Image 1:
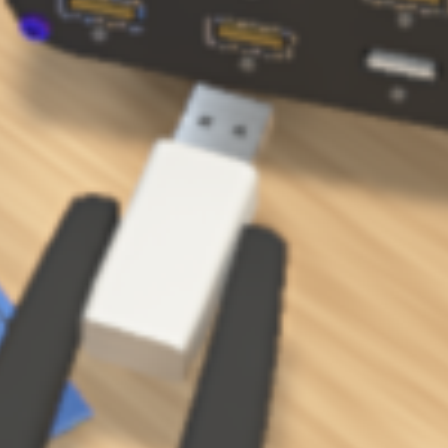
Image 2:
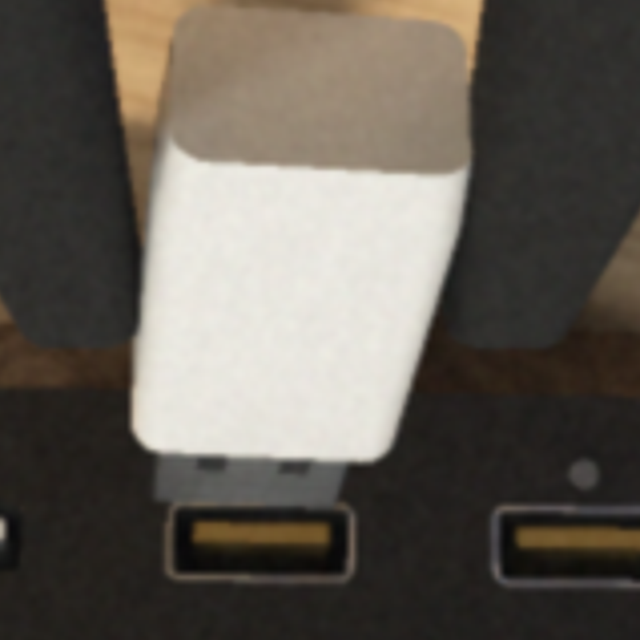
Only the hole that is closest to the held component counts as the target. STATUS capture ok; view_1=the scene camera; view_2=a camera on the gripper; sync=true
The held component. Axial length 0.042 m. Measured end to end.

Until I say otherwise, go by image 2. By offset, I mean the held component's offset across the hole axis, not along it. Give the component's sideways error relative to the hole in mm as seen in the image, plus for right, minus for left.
-1 mm

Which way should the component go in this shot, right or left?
It should go right.

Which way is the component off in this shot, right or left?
It's off to the left.

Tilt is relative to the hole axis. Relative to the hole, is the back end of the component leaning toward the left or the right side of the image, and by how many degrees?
Toward the right side, 6.7 degrees

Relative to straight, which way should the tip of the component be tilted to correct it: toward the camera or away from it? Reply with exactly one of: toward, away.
away

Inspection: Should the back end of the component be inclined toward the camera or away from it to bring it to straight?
The back end should be inclined 6.7° toward the camera.

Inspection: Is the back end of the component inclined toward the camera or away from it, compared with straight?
The back end is inclined 6.7° away from the camera.
